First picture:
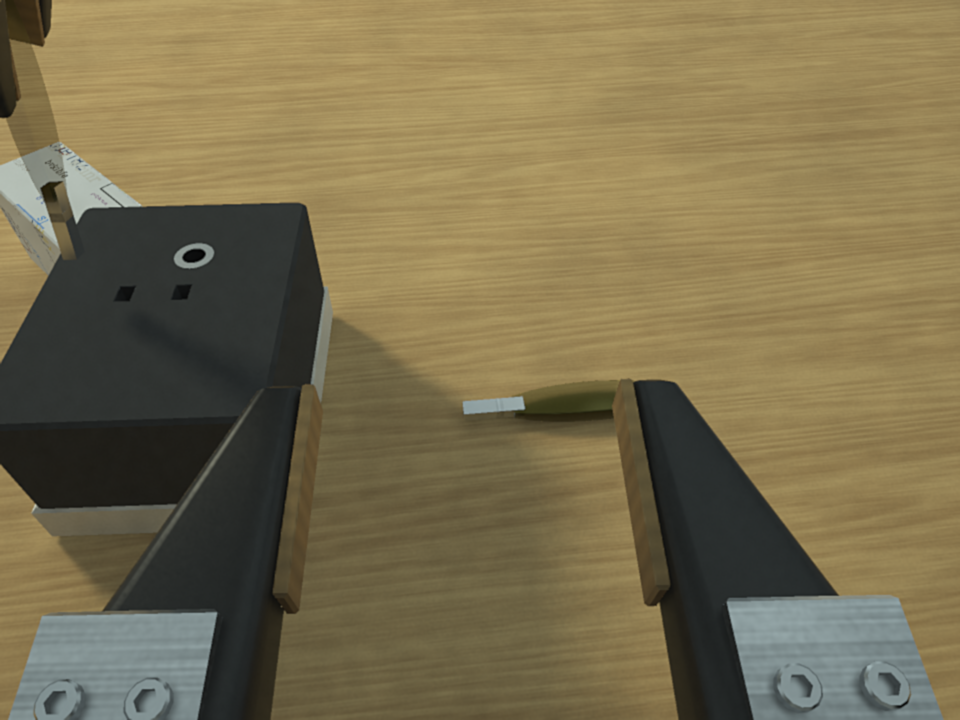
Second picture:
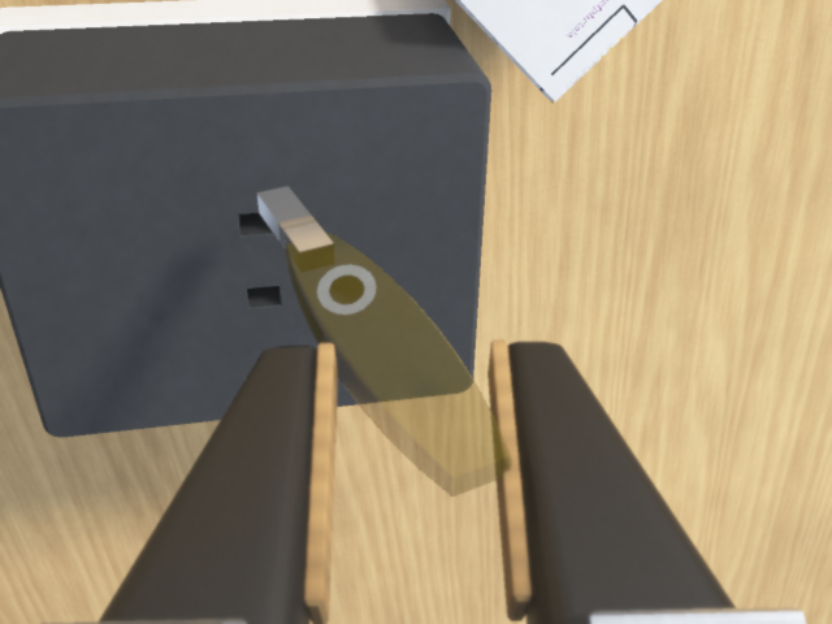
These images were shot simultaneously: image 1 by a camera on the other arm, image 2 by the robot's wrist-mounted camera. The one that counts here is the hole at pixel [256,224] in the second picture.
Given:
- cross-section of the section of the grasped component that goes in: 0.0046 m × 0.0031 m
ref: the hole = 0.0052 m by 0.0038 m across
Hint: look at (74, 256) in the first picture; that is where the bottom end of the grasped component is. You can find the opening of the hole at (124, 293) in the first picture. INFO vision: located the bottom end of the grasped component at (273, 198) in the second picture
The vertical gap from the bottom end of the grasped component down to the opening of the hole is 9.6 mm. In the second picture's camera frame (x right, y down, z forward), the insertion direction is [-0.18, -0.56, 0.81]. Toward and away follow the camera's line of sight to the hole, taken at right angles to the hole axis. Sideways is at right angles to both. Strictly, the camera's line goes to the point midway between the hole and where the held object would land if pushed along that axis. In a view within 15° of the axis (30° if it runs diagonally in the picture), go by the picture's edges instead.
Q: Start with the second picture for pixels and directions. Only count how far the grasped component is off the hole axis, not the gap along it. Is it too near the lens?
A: Yes
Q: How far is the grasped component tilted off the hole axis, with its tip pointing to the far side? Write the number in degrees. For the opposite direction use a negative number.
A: -1
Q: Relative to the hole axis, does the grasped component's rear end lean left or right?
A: right
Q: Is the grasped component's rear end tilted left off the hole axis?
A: no
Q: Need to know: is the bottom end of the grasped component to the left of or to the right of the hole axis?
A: right
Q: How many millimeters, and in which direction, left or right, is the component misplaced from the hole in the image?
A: 2.8 mm, right
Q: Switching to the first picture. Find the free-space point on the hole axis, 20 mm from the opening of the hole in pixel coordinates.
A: (91, 226)
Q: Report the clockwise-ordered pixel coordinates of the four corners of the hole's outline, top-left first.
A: (120, 286), (135, 286), (129, 300), (113, 301)
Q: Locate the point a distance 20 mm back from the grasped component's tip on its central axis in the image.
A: (47, 172)
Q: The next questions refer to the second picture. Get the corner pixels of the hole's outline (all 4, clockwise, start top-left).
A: (238, 214), (272, 212), (274, 233), (240, 236)
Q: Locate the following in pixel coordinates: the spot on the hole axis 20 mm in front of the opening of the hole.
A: (261, 294)
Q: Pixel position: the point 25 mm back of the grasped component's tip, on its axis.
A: (341, 289)
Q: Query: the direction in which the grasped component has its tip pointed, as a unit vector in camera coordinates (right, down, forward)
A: [-0.44, -0.53, 0.72]
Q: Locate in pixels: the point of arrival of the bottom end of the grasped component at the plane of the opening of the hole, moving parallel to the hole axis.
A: (270, 169)
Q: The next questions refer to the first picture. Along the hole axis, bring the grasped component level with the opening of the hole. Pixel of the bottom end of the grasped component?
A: (90, 286)
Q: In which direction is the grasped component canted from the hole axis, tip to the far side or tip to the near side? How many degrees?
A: 13 degrees to the near side
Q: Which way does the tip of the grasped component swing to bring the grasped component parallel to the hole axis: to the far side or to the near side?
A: far side
